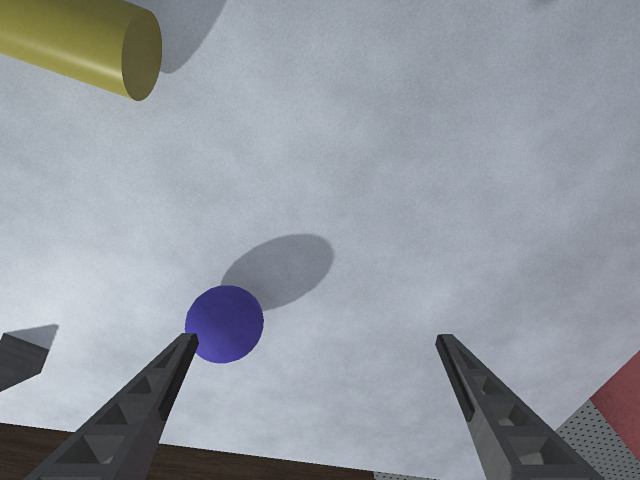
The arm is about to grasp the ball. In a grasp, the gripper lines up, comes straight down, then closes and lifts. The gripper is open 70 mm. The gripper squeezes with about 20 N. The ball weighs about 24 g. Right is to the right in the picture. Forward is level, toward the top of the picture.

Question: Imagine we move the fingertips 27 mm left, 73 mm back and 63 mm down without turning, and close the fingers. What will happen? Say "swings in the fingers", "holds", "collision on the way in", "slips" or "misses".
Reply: collision on the way in

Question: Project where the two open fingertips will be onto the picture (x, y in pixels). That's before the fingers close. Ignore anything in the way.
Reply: [210, 346] and [331, 346]

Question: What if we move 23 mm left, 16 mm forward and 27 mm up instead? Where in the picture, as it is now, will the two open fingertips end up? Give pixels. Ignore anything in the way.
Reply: [19, 384] and [378, 385]

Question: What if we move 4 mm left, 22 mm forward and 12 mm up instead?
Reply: [145, 308] and [451, 309]

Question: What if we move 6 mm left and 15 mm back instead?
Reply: [188, 372] and [409, 372]

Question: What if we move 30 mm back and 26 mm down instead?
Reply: [232, 344] and [403, 344]
